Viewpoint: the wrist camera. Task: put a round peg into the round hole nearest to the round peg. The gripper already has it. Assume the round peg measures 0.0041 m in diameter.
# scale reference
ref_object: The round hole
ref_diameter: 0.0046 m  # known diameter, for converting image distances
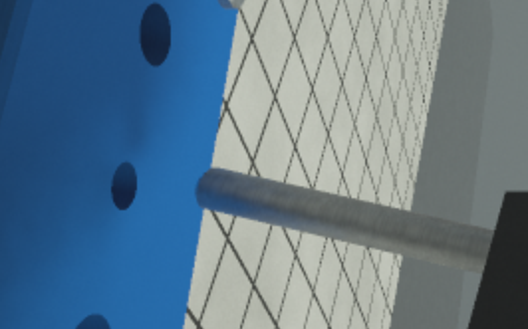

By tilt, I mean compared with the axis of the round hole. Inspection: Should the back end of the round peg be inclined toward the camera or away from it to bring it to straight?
The back end should be inclined 8.6° away from the camera.

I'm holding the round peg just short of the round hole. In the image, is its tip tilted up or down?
Up

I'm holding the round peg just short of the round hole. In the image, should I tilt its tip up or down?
Down
